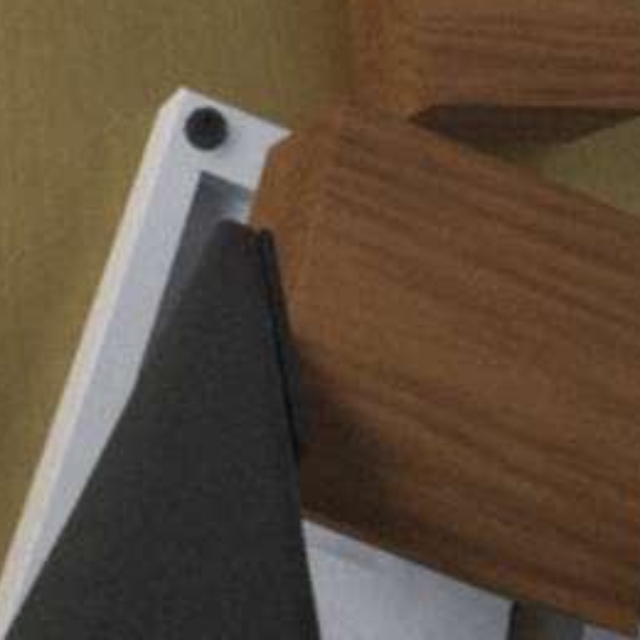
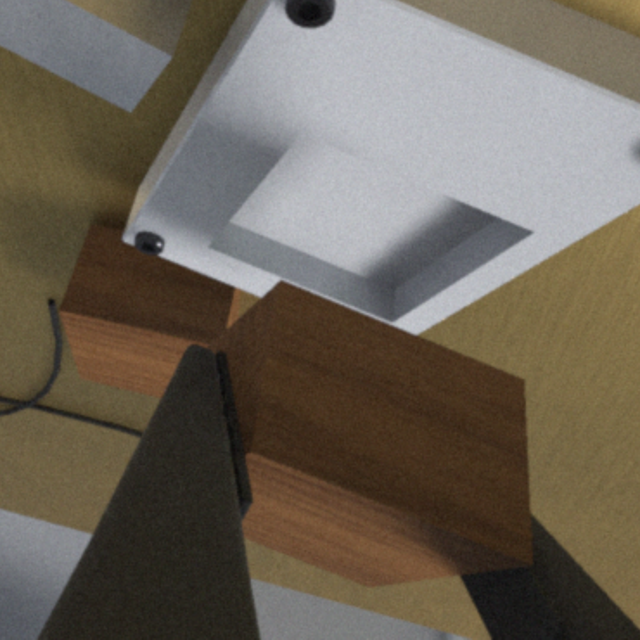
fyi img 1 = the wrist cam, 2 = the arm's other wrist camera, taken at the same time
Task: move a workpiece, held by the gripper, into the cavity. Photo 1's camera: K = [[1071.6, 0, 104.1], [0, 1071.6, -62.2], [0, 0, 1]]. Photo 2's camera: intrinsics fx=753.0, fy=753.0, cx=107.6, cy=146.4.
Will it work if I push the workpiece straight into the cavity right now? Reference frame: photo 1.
Yes. It's lined up and straight, so guide it straight in.
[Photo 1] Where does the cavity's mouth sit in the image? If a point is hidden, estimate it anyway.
(295, 363)
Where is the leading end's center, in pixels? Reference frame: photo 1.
(374, 358)
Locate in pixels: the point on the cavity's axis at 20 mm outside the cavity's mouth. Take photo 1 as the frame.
(349, 358)
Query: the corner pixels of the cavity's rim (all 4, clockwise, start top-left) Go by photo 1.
(201, 169), (459, 273), (400, 581), (108, 466)
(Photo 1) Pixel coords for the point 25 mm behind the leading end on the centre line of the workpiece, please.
(475, 348)
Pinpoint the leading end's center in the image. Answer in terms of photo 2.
(336, 370)
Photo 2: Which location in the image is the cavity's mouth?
(352, 240)
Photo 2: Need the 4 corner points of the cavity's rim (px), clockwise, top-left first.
(300, 134), (534, 232), (392, 323), (207, 247)
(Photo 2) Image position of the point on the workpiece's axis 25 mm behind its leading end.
(319, 520)
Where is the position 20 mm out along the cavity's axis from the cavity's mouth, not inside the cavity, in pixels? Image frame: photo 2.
(342, 332)
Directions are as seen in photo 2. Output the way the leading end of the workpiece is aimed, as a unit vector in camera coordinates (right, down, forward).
[0.29, -0.75, 0.60]
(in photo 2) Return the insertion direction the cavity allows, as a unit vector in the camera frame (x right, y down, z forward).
[0.29, -0.75, 0.60]
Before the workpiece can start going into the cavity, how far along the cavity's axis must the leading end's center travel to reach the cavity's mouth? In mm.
27 mm
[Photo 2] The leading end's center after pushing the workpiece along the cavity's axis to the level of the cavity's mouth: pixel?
(351, 240)
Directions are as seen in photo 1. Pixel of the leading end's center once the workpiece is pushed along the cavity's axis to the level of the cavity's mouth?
(296, 364)
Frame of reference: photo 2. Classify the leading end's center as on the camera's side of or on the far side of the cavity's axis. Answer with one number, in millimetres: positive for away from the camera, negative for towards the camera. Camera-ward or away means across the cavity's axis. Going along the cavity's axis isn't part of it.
0
